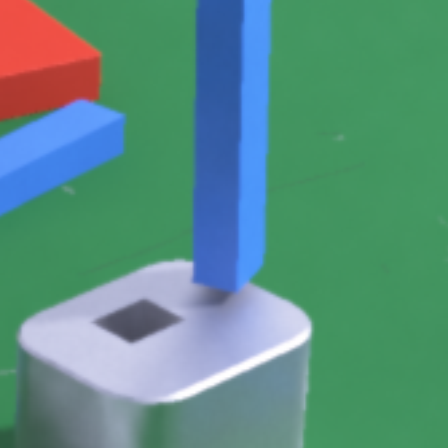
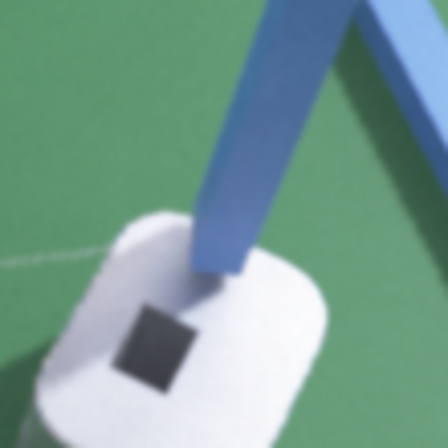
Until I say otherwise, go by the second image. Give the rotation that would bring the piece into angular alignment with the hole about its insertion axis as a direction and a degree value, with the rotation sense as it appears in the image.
clockwise 21 deg

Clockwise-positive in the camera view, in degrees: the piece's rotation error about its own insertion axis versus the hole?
-21°

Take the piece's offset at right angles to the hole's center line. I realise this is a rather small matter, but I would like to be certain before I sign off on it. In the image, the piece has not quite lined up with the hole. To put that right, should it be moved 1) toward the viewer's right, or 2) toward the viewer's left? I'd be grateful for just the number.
2

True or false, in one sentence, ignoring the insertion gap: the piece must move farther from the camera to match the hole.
False, it must not move farther from the camera.

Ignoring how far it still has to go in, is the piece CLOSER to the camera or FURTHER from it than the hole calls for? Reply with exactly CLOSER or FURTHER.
FURTHER

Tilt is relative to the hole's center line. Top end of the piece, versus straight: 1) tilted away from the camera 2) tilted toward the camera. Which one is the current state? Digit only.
2
